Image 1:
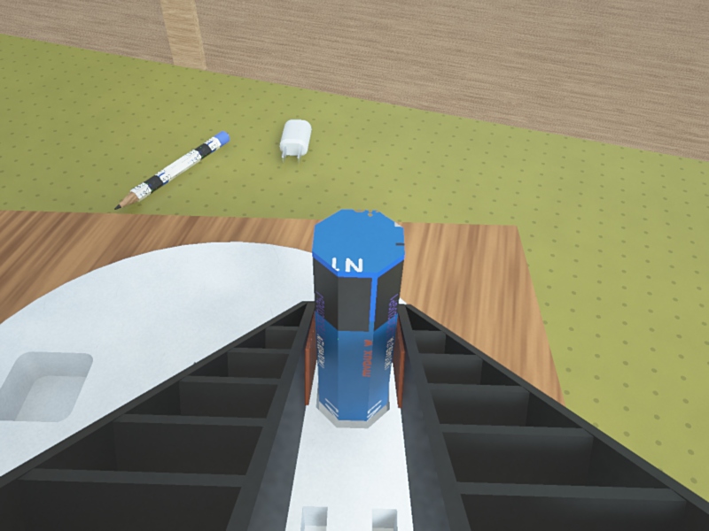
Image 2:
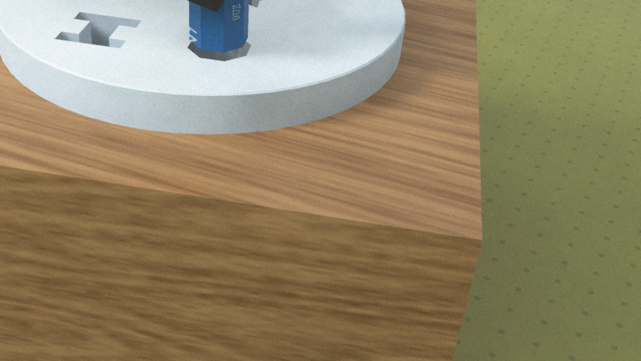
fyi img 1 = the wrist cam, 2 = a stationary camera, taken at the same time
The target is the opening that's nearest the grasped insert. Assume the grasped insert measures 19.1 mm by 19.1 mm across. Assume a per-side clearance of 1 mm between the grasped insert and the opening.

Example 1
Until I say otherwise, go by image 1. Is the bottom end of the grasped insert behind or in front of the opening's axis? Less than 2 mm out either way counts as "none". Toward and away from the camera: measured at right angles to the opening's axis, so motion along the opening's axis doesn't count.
none
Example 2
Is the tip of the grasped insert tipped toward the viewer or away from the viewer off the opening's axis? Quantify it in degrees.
0°
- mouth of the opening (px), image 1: (353, 394)
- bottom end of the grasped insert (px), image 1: (353, 390)
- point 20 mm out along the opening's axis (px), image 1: (354, 354)
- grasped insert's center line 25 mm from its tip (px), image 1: (355, 337)
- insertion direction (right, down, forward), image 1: [-0.02, 0.70, 0.71]
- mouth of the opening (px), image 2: (219, 46)
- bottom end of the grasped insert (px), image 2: (218, 38)
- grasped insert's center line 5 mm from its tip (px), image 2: (219, 25)
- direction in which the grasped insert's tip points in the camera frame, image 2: [-0.08, 0.82, 0.57]
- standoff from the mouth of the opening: 2.9 mm
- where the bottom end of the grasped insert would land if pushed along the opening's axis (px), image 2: (218, 46)
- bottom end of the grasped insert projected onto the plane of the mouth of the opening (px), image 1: (353, 395)
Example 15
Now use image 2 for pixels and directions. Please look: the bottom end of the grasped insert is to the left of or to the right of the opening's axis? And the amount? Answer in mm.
0.3 mm left
